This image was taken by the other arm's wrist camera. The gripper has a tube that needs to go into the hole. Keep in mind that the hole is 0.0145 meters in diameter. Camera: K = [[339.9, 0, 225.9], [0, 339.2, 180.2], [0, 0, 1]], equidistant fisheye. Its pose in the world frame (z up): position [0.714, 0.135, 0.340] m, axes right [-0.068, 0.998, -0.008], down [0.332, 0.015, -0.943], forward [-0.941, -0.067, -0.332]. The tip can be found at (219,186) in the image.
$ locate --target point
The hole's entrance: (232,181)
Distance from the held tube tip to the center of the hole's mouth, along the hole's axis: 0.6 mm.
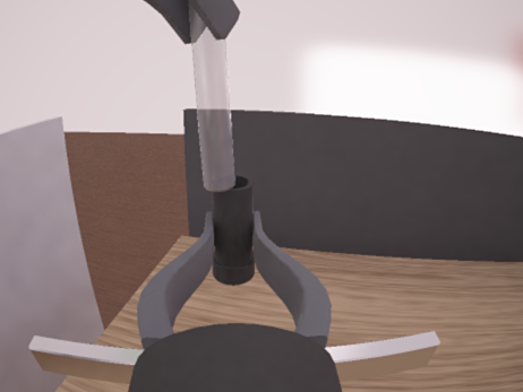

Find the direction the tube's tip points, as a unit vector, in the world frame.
[-0.02, 0.06, -1.00]

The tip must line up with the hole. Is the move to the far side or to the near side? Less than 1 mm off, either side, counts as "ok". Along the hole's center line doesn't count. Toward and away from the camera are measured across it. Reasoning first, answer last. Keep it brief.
Tip at (219,186), hole at (232,181)
Gap along the axis ≈ 0.6 mm
Pushed straight in, it lands at (219,187)
Its miss has a component of 5.7 px to the near side
Scale that way ≈ 0.93 px/mm
Offset = 5.7 / 0.93 = 6.1 mm
Answer: far side

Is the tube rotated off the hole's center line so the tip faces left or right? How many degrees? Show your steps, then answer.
Tip at (219,186)
50 mm back along its center line: (210,66)
If it were straight, that would be at (216,66)
The difference has a component of 6.5 px left
At about 2.61 px/mm, that's 6.5 / 2.61 = 2.5 mm
Its rear end leans asin(2.5 / 50) = 3° that way, so its tip points right
Answer: right, 3°

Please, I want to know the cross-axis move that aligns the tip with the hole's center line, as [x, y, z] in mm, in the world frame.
[-6.5, 5.2, 0.5]

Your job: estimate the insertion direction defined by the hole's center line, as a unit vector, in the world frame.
[-0.07, 0.00, -1.00]

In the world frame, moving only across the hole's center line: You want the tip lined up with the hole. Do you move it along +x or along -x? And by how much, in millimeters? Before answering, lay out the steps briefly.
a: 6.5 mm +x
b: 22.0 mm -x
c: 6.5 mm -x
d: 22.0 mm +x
Move right ≈ 5.7 mm, along [-0.07, 1.00, 0.01]
Move to the far side ≈ 6.1 mm, along [-1.00, -0.07, 0.07]
x: 5.7 × -0.07 + 6.1 × -1.0 = -6.5 mm
Answer: c

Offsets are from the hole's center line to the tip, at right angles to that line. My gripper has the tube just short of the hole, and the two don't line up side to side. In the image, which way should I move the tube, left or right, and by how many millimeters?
Right, 5.7 mm

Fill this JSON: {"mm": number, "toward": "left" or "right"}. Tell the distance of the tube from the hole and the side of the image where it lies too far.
{"mm": 5.7, "toward": "left"}

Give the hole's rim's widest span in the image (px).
33 px

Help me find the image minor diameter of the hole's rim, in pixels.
13 px

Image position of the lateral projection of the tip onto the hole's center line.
(232,180)
